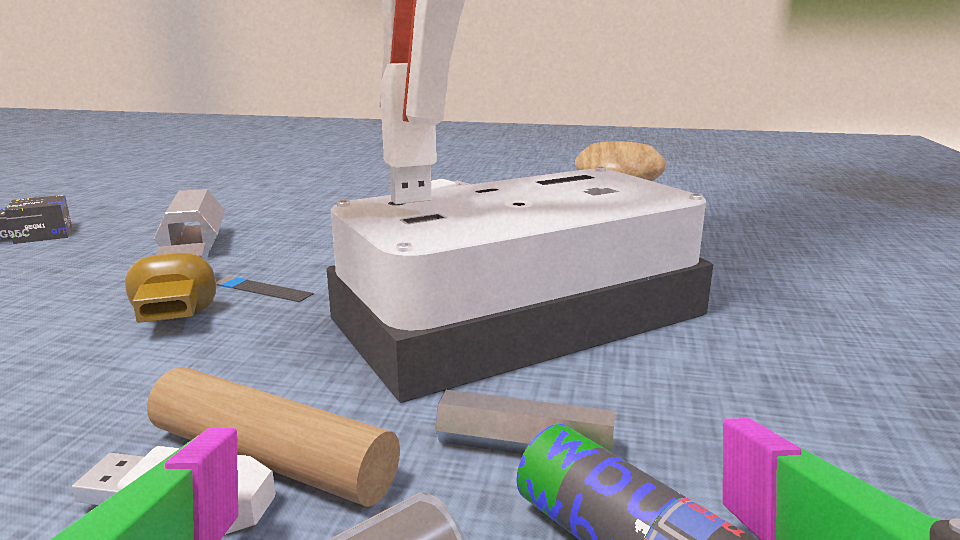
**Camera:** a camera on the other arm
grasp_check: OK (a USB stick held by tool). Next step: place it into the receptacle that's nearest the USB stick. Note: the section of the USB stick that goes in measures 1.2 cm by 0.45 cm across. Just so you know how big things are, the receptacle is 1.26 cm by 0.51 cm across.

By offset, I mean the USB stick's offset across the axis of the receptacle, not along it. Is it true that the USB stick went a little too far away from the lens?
Yes

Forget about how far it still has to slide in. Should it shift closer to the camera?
Yes

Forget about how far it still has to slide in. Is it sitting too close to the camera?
No

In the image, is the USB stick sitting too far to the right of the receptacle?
No
